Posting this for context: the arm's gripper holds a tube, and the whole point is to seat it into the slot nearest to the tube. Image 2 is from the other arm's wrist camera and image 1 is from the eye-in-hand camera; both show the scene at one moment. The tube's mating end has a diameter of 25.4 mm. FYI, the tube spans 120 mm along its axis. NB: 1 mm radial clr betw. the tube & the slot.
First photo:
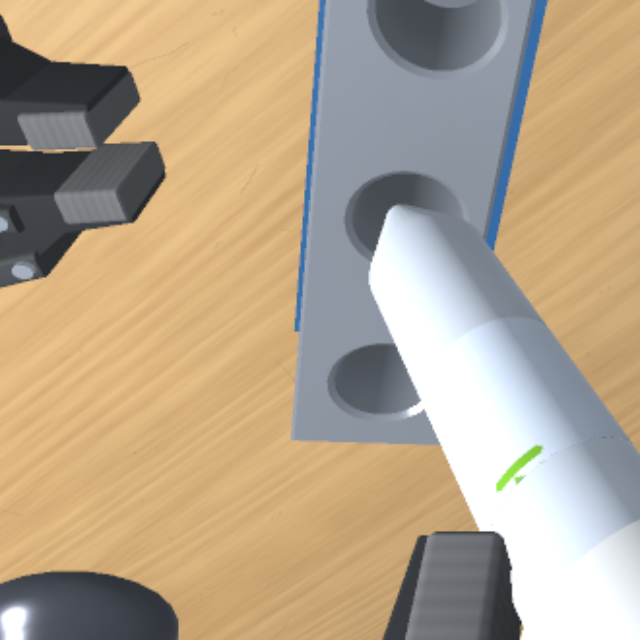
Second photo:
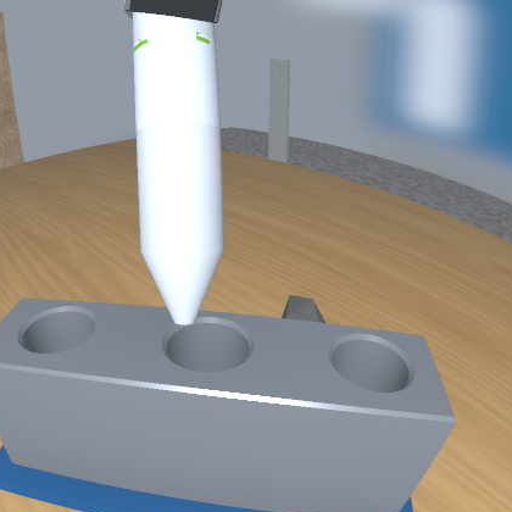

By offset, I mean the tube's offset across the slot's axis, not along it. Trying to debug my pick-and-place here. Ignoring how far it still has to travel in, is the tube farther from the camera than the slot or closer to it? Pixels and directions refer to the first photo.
Closer
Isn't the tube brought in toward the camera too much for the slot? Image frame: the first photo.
Yes
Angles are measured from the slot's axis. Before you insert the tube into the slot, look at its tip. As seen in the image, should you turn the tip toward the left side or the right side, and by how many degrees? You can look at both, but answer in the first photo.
The right side, 20 degrees
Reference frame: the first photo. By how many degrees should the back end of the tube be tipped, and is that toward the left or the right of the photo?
20°, toward the left.
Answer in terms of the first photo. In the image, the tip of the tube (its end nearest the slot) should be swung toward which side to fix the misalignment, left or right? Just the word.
right
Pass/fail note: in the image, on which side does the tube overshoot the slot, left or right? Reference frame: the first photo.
Left
